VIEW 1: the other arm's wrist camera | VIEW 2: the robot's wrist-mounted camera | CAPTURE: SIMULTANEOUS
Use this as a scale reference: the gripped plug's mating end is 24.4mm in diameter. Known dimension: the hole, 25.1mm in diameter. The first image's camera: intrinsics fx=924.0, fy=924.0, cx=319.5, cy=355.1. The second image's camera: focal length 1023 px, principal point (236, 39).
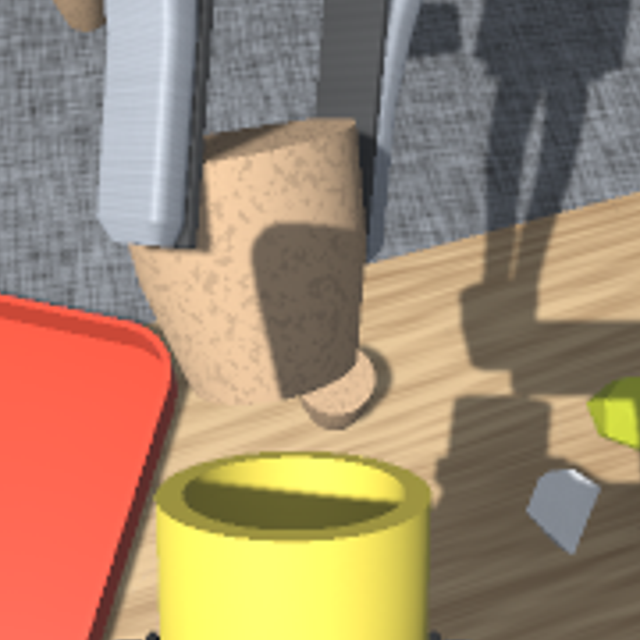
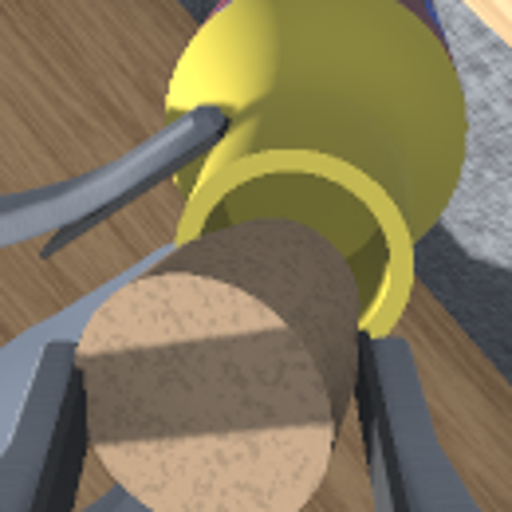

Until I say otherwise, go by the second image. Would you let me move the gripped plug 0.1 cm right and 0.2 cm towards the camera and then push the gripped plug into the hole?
No. That move goes the wrong way. Swing the gripped plug's tail end 13.3° right, pivoting on its leading end. Move the gripped plug 0.1 cm right and 0.2 cm away from the camera. Then slide it straight in.
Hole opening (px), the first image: (294, 489)
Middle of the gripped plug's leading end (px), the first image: (274, 369)
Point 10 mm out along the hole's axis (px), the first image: (293, 403)
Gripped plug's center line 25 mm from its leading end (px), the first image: (231, 144)
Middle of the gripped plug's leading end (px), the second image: (280, 294)
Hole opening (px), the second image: (292, 262)
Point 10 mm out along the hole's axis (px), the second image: (286, 299)
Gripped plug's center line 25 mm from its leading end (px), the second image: (198, 405)
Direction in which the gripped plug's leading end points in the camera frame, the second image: [0.35, -0.18, 0.92]
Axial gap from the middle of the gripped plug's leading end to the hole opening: 1.4 cm
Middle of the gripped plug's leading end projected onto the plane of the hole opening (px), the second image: (288, 245)
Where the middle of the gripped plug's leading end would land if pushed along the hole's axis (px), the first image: (275, 486)
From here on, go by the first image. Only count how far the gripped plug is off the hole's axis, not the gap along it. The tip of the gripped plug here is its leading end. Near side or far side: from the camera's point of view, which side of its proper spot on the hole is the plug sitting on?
Far side
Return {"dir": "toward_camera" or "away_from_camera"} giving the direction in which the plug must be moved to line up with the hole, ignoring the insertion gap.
{"dir": "toward_camera"}
